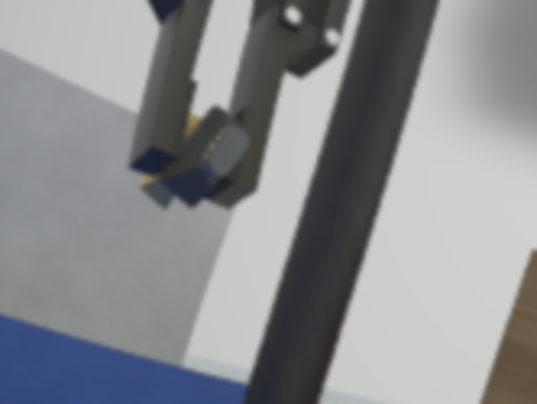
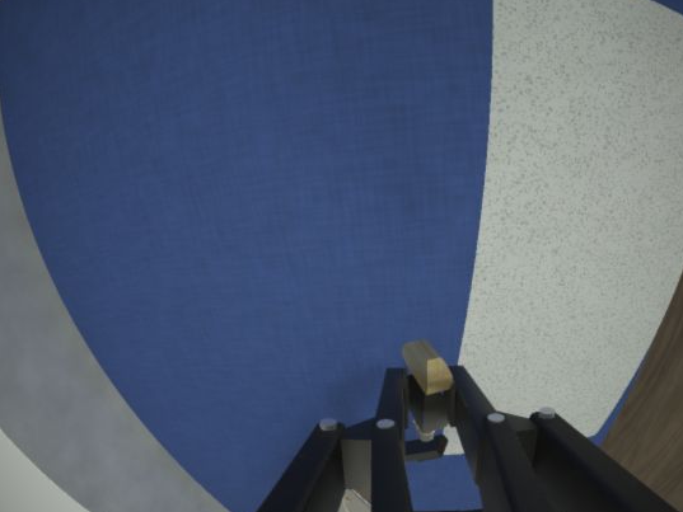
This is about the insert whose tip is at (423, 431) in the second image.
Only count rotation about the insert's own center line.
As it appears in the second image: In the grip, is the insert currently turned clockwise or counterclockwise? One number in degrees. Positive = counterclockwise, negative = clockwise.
18

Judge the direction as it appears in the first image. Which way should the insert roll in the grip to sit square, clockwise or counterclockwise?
counterclockwise

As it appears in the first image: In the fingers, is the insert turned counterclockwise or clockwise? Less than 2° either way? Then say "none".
clockwise

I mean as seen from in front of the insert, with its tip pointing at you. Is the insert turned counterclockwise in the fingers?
no
